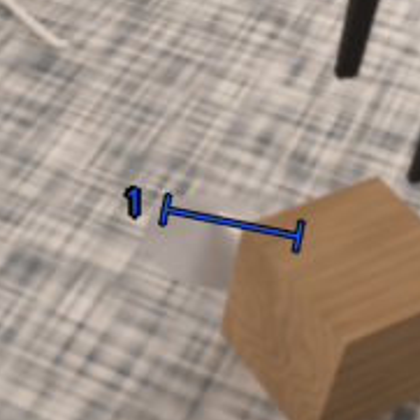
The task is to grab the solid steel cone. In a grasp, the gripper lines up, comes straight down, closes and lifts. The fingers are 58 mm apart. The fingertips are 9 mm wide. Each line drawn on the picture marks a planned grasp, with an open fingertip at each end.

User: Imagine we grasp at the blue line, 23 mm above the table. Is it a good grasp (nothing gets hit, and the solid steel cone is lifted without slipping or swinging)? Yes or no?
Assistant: No
